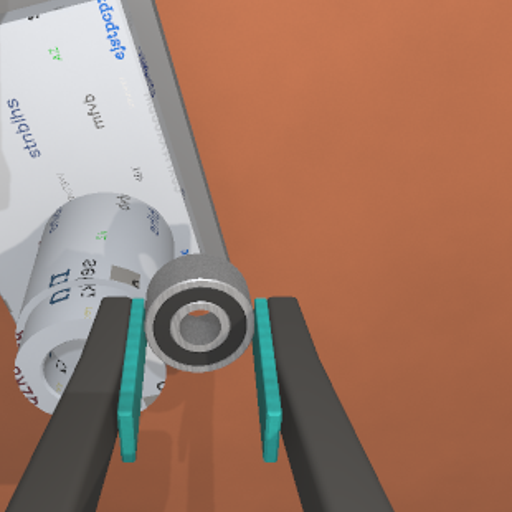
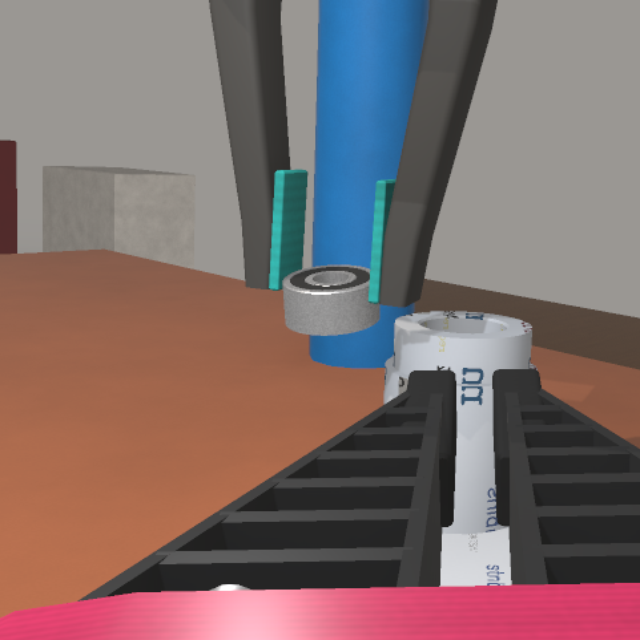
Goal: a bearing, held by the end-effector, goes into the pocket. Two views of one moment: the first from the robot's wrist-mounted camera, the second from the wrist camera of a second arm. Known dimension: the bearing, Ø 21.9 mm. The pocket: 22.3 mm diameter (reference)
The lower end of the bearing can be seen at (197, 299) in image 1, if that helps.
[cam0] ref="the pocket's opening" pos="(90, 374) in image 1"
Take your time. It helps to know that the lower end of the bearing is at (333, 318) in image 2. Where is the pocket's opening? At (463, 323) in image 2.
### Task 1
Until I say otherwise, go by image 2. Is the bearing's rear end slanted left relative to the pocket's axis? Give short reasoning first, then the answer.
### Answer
Leading end at (333, 318)
10 mm back along its center line: (330, 278)
If it were straight, that would be at (334, 276)
The difference has a component of 3.1 px left
At about 4.37 px/mm, that's 3.1 / 4.37 = 0.7 mm
Its rear end leans asin(0.7 / 10) = 4° that way, so its leading end points right
=> yes
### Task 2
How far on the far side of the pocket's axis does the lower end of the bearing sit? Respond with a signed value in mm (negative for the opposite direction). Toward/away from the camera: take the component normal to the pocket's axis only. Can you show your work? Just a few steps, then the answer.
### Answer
Image 2: leading end at (333, 318), pocket at (463, 323)
Image 1: leading end at (197, 299), pocket at (90, 374)
Let g be the gap along the axis, d the offset away from image 2's camera, and s the offset to the right in image 2
s ≈ -31.8 mm
In image 2 it looks -0.2 mm out along the axis: 0.98 g + 0.19 d + 0.01 s = -0.2
In image 1 it looks 20.0 mm across the axis (right is positive): 0.48 d - 0.88 s = 20.0
Solving: g = 3.3 mm, d = -16.6 mm
=> -16.6
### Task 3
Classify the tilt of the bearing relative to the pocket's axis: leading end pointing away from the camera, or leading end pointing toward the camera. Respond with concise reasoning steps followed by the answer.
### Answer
If it were straight, the bearing would be seen about 79° from end-on
It's seen about 70° from end-on
Its rear end leans 79 - 70 = 9° toward the camera, so its leading end points away from the camera
=> away
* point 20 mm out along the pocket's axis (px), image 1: (80, 451)
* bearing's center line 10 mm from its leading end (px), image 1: (200, 327)
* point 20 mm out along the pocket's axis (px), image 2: (467, 246)
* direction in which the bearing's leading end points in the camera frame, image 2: [0.01, 0.96, 0.27]
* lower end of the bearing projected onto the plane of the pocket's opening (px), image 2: (332, 333)
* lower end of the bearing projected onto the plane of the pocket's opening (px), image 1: (197, 287)
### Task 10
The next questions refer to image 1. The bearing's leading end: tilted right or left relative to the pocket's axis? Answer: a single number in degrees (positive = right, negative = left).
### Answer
0
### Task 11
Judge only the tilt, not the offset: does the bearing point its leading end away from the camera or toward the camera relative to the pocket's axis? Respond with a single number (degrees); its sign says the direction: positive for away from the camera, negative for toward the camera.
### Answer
10
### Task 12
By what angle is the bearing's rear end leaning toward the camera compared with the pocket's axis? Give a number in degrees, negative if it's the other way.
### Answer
10
